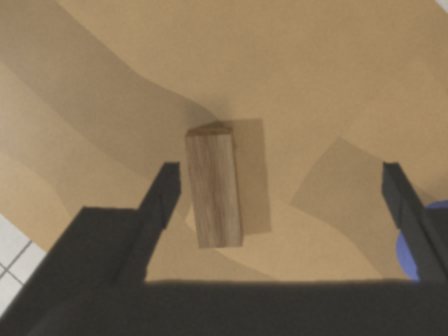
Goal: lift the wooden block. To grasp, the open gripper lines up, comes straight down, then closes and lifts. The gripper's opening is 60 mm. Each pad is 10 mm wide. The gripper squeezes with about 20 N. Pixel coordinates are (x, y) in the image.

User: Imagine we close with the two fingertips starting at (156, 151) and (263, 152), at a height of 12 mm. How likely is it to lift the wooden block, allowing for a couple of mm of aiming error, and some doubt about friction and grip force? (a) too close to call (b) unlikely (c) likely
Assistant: a
